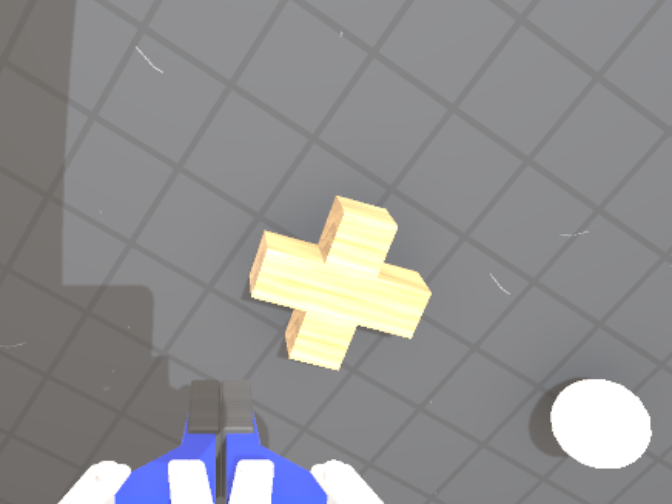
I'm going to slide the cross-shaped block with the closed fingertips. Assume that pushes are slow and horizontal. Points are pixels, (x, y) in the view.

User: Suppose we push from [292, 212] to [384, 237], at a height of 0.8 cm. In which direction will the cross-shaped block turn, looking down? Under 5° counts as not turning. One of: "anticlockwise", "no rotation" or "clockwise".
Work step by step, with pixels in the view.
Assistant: In the view, it goes mostly right.
The center of mass is at [337, 284].
The push's line passes above the center of mass.
Pushing right, above the center of mass, turns it clockwise.
Answer: clockwise
